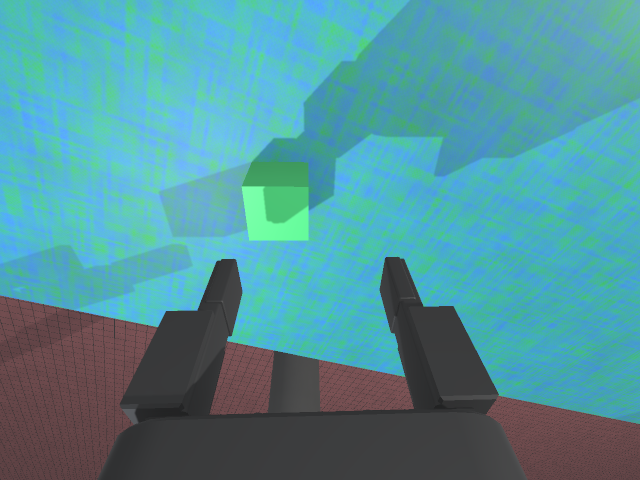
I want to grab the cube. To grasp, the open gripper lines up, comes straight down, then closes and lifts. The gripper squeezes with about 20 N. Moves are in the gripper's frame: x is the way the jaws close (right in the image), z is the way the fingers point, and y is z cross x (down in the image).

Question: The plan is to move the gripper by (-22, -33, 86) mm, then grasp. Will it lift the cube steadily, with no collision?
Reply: Yes.
